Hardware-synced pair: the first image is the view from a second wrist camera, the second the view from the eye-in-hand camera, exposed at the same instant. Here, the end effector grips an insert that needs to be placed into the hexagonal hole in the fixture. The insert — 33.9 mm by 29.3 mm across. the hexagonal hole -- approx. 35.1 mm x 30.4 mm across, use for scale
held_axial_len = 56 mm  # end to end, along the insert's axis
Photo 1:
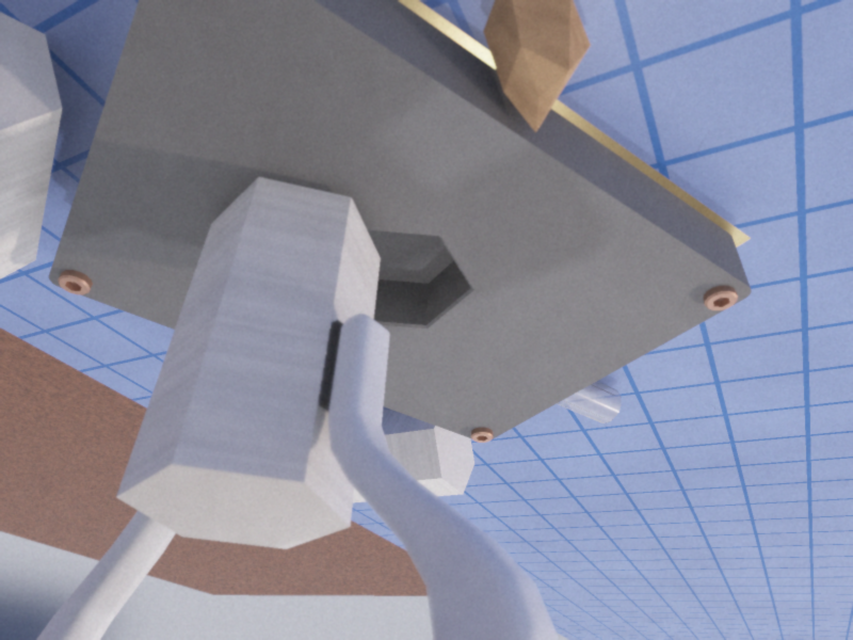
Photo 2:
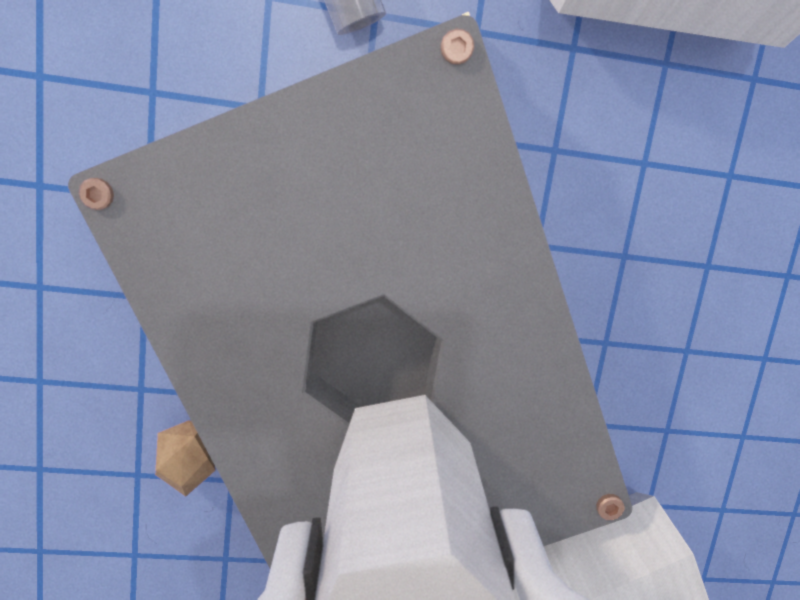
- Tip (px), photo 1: (297, 241)
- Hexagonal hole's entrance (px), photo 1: (392, 283)
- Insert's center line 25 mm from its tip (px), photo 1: (275, 342)
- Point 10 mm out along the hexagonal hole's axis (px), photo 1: (389, 319)
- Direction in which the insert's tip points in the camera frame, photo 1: [0.04, -0.79, 0.61]
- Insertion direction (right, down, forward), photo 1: [0.04, -0.79, 0.61]
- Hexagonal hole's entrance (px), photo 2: (372, 367)
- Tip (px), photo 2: (402, 455)
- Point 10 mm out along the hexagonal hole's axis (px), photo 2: (371, 384)
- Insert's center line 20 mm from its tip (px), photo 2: (404, 504)
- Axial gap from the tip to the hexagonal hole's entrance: 2.2 mm
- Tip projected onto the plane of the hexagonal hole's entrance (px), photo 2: (401, 451)
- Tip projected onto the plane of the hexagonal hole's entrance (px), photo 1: (299, 233)
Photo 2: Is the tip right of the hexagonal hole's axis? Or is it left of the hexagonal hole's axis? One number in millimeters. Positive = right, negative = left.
6.8
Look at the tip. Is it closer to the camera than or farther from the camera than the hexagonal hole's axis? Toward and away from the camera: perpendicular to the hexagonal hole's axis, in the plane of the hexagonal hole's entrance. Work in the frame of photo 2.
Farther
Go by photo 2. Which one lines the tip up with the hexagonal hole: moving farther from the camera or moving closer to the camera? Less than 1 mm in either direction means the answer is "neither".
Closer
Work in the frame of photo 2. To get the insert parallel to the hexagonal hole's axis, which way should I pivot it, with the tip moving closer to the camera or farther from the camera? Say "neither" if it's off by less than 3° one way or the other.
neither
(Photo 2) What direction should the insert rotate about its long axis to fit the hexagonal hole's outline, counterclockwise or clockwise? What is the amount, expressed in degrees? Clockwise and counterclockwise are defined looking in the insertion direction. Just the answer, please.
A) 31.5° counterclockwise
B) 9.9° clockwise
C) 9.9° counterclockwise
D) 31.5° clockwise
C
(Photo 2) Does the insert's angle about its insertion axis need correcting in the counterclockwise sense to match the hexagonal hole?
Yes.
